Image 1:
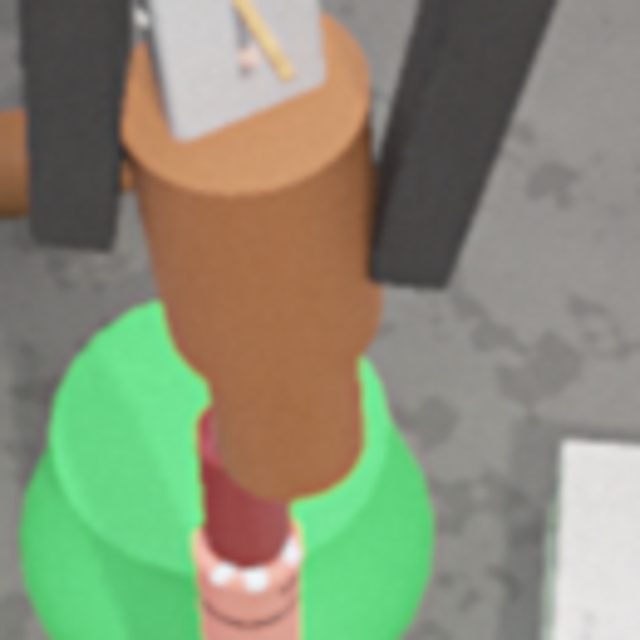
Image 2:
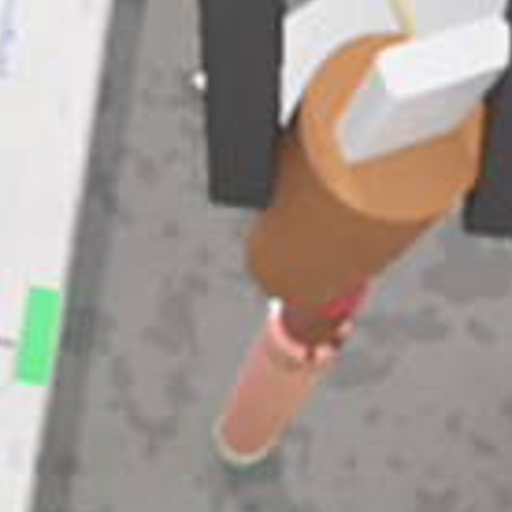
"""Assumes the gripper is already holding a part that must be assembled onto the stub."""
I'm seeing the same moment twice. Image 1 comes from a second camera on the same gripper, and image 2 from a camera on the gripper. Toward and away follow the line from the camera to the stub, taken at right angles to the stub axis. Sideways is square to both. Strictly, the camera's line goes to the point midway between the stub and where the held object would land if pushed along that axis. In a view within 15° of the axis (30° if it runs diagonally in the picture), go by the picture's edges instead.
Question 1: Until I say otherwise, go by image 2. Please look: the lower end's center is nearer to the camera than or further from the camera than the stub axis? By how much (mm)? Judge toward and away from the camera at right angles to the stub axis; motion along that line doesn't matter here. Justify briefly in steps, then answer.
Image 2: lower end at (297, 252), stub at (333, 276)
Image 1: lower end at (292, 440), stub at (242, 421)
Let g be the gap along the axis, d the offset away from image 2's camera, and s the offset to the right in image 2
s ≈ -5.3 mm
In image 2 it looks 0.3 mm out along the axis: 0.3 g + 0.95 d + 0.04 s = 0.3
In image 1 it looks -1.9 mm out along the axis: 0.54 g - 0.75 d + 0.38 s = -1.9
Solving: g = 0.7 mm, d = 0.3 mm
Answer: further, 0.3 mm

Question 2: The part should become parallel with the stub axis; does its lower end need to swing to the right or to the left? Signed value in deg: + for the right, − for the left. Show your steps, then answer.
Lower end at (297, 252)
50 mm back along its center line: (405, 111)
If it were straight, that would be at (366, 101)
The difference has a component of 40.1 px to the right
At about 10.95 px/mm, that's 40.1 / 10.95 = 3.7 mm
Its top leans asin(3.7 / 50) = 4° that way, so its lower end points to the left
Answer: +4
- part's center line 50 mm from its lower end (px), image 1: (237, 56)
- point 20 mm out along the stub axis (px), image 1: (236, 294)
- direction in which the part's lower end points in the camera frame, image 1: [0.10, 0.42, 0.90]
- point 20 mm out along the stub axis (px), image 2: (360, 229)
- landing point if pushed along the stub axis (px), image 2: (296, 254)
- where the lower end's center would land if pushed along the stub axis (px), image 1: (292, 443)
